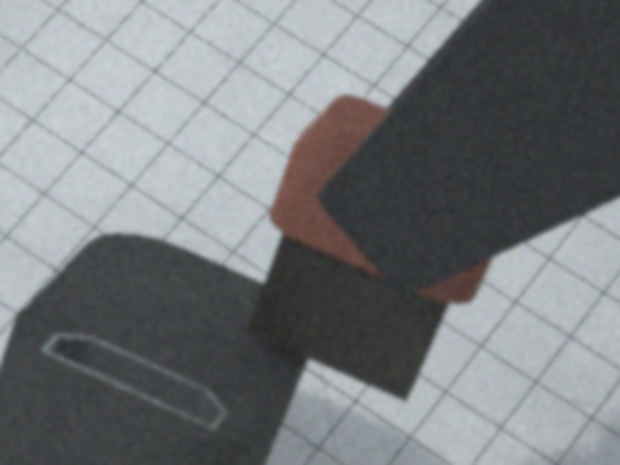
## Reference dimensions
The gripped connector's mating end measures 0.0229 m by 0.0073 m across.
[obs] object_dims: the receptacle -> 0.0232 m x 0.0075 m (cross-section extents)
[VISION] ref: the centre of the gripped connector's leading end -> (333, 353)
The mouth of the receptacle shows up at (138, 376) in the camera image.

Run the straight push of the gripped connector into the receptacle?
No. Tilt the gripped connector's tail end 8° further from the camera, pivoting on its tip. Move the gripped connector 2.25 cm to the left and 1.92 cm nearer to the camera. Then slide it straight in.
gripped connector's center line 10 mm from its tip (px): (356, 295)
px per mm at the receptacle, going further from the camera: 3.8
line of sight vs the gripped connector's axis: 55°
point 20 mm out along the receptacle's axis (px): (186, 242)
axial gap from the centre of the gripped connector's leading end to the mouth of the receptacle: 0.32 cm
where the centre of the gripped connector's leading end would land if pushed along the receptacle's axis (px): (324, 373)
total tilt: 8°
